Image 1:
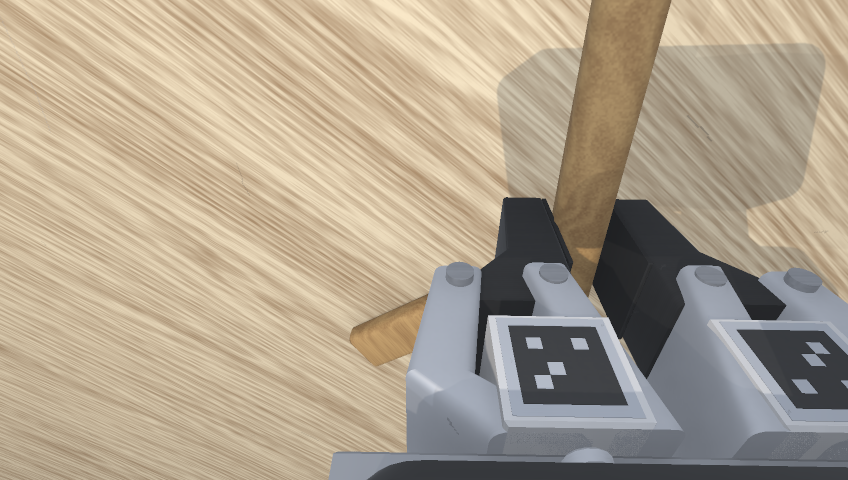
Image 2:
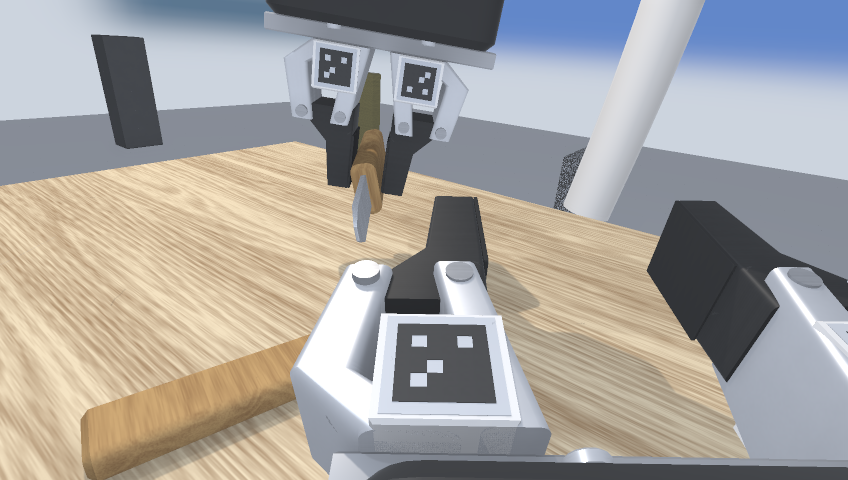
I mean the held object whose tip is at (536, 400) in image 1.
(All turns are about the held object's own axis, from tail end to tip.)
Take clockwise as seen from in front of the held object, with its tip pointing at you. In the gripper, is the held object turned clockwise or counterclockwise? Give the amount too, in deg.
Counterclockwise, 16 degrees

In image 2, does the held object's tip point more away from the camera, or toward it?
Toward

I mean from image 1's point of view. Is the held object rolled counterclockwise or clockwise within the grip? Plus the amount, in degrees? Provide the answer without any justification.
Clockwise, 16 degrees
